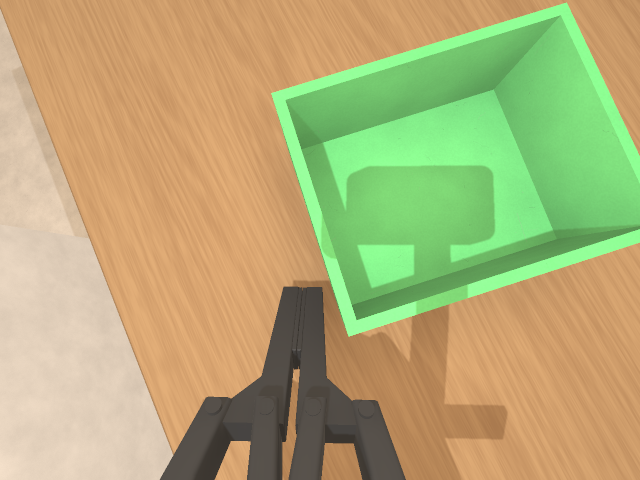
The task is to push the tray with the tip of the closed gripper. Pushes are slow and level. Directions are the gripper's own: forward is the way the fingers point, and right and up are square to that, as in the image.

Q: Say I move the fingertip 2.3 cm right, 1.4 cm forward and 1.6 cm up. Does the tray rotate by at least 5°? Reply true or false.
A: false

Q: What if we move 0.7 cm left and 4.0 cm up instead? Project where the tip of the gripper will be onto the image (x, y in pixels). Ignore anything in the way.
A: (279, 220)

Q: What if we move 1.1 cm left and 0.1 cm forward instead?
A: (279, 295)

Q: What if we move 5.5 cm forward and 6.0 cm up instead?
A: (306, 125)
